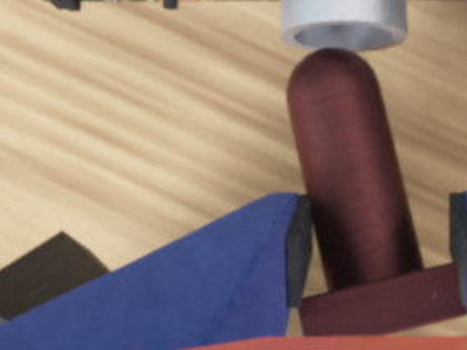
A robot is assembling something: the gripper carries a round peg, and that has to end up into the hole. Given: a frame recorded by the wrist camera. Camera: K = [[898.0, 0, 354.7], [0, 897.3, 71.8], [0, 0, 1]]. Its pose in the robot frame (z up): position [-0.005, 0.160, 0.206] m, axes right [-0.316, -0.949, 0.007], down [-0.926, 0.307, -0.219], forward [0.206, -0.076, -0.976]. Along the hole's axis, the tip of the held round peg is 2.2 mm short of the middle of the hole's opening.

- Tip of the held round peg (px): [323, 50]
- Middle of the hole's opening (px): [344, 37]
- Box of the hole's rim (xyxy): [294, 24, 394, 50]
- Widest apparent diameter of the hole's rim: 100 px
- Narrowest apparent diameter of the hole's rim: 26 px
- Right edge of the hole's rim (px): [394, 37]
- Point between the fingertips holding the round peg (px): [380, 222]
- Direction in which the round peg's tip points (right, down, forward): [-0.23, -0.95, 0.23]
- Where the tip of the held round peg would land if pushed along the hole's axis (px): [323, 39]

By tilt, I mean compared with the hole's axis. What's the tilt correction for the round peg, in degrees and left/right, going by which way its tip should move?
13° right

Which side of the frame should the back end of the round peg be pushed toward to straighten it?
Left

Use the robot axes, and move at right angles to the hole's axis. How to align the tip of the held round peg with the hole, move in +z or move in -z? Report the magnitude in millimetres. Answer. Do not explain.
+z, 1.5 mm

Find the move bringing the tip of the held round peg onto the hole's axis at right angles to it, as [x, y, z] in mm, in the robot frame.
[-1.3, -4.1, 1.5]

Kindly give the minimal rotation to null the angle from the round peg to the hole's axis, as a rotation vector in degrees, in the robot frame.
[0, -1, -13]

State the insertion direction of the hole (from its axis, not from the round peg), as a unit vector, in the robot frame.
[0.95, -0.31, 0.00]

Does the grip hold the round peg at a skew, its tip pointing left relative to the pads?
Yes

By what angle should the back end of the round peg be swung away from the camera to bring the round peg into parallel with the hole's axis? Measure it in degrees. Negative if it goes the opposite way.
1

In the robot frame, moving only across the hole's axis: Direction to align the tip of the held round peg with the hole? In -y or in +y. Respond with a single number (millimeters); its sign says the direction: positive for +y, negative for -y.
-4.1
